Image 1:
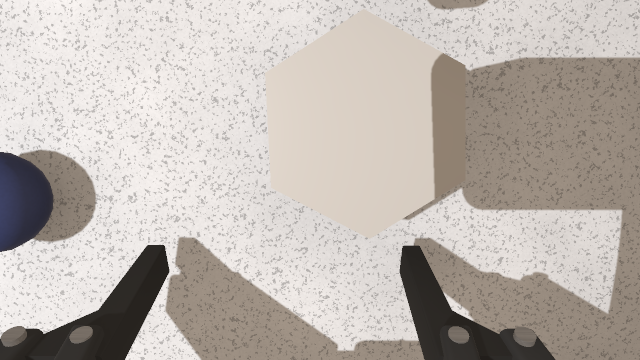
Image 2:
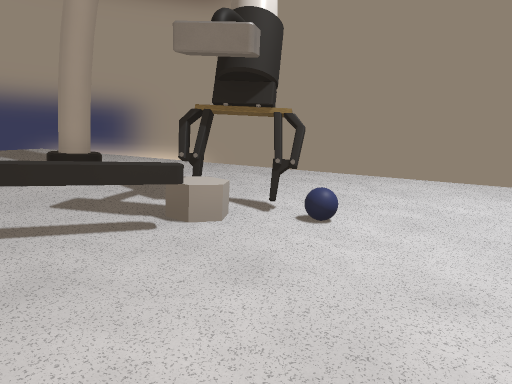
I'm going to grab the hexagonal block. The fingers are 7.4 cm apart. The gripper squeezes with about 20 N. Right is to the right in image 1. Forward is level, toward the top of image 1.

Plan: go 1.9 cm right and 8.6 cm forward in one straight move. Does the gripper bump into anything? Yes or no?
Yes
